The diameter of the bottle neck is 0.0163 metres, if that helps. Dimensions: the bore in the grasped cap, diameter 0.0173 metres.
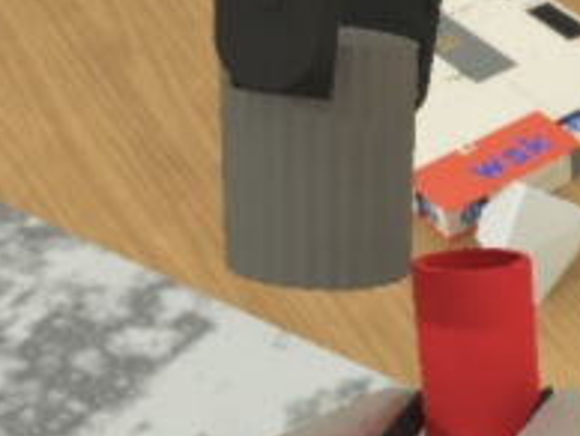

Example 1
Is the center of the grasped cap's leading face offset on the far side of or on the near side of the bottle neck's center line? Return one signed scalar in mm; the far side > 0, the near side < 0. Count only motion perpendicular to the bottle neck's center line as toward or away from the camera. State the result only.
-12.7
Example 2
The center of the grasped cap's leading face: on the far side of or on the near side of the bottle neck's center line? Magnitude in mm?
Near side, 12.7 mm
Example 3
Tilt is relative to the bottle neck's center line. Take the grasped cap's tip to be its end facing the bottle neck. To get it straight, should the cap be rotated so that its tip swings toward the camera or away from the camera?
Toward the camera
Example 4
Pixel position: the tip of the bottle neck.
(470, 259)
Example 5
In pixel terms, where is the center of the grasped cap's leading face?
(320, 265)
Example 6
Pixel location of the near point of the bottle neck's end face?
(475, 272)
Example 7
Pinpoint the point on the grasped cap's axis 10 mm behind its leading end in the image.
(320, 184)
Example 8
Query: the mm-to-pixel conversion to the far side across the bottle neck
1.6
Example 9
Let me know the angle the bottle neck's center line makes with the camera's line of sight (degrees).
78°
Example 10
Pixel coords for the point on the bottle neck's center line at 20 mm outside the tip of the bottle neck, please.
(458, 110)
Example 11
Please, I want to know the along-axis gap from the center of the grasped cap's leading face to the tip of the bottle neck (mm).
3.1 mm
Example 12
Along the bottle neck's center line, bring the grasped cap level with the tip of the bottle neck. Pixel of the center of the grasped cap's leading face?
(323, 290)
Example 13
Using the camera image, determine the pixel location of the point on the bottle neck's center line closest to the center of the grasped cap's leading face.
(468, 237)
